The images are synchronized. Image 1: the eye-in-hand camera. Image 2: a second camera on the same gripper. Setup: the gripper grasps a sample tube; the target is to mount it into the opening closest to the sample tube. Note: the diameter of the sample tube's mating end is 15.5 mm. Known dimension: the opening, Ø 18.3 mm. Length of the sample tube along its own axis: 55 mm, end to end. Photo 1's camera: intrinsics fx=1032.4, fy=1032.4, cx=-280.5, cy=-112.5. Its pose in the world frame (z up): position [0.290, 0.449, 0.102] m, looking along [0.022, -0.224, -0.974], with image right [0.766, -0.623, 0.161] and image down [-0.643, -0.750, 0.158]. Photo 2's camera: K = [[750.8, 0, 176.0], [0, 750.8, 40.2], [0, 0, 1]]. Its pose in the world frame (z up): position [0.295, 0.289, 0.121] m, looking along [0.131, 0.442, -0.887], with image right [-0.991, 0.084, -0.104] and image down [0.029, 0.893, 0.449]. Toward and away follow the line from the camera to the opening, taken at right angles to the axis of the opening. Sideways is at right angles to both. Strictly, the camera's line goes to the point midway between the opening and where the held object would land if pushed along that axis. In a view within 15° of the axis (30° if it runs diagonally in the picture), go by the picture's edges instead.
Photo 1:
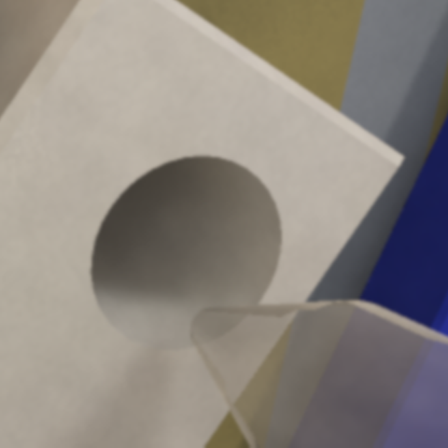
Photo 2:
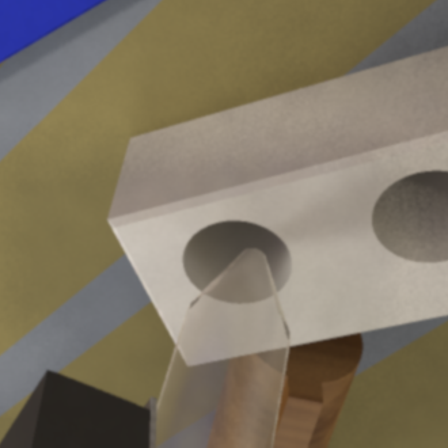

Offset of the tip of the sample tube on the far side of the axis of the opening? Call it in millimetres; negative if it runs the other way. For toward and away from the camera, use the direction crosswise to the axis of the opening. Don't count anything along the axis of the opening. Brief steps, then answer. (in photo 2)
Photo 2: tip at (254, 256), opening at (236, 263)
Photo 1: tip at (209, 329), opening at (187, 254)
Let g be the gap along the axis, d the offset away from photo 2's camera, and s the offset to the right in photo 2
s ≈ 2.7 mm
In photo 2 it looks -1.2 mm out along the axis: 0.68 g + 0.73 d - 0.01 s = -1.2
In photo 1 it looks 4.9 mm out along the axis: 0.68 g - 0.71 d - 0.18 s = 4.9
Solving: g = 3.2 mm, d = -4.6 mm
Answer: -4.6

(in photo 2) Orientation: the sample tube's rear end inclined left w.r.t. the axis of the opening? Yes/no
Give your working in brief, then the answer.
Tip at (254, 256)
20 mm back along its center line: (228, 365)
If it were straight, that would be at (252, 360)
The difference has a component of 23.6 px left
At about 7.32 px/mm, that's 23.6 / 7.32 = 3.2 mm
Its rear end leans asin(3.2 / 20) = 9° that way, so its tip points right
Answer: yes

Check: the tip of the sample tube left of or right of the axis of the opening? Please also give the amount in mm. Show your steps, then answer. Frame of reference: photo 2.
Tip at (254, 256), opening at (236, 263)
Gap along the axis ≈ 3.1 mm
Pushed straight in, it lands at (254, 243)
Its miss has a component of 16.6 px right
Scale that way ≈ 6.08 px/mm
Offset = 16.6 / 6.08 = 2.7 mm
Answer: right, 2.7 mm

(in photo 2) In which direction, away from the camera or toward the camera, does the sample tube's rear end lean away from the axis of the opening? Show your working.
Tip at (254, 256)
20 mm back along its center line: (228, 365)
If it were straight, that would be at (252, 360)
The difference has a component of 8.9 px away from the camera
At about 5.09 px/mm, that's 8.9 / 5.09 = 1.7 mm
Its rear end leans asin(1.7 / 20) = 5° that way, so its tip points toward the camera
Answer: away
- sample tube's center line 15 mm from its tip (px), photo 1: (356, 415)
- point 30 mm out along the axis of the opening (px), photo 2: (229, 426)
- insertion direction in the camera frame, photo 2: [0.10, -0.45, 0.89]
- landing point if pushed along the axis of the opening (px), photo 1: (187, 309)

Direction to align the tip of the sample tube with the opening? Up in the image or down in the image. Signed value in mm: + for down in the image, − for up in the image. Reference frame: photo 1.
-3.7
